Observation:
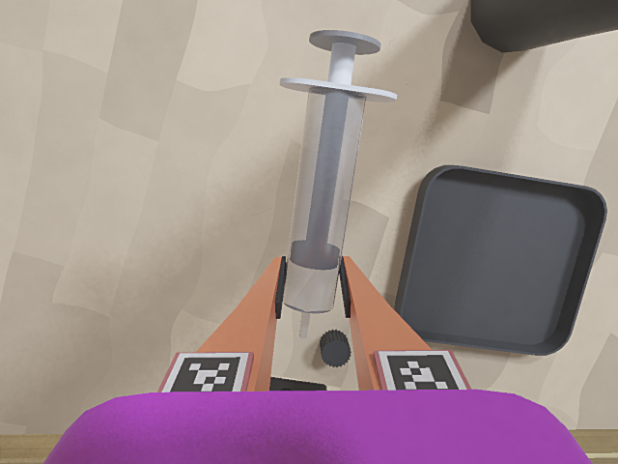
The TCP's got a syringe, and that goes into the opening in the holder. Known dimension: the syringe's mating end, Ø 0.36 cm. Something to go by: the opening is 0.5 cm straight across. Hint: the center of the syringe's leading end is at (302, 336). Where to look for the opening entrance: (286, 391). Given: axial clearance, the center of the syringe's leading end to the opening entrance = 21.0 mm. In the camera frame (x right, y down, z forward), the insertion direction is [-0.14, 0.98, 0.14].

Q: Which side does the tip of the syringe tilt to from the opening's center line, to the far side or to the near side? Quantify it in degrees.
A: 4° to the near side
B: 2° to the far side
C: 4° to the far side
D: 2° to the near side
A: C
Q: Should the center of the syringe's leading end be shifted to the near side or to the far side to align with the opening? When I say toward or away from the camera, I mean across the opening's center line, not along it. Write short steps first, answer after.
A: Tip at (302, 336), opening at (286, 391)
Gap along the axis ≈ 21.0 mm
Pushed straight in, it lands at (295, 387)
Its miss has a component of 5.4 px to the far side
Scale that way ≈ 1.35 px/mm
Offset = 5.4 / 1.35 = 4.0 mm
Answer: Near side
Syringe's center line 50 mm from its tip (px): (321, 209)
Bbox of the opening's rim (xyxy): [280, 388, 293, 395]
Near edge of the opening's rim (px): (286, 395)
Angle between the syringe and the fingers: 99°
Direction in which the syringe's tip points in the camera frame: [-0.13, 0.97, 0.21]
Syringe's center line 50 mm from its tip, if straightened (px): (321, 208)
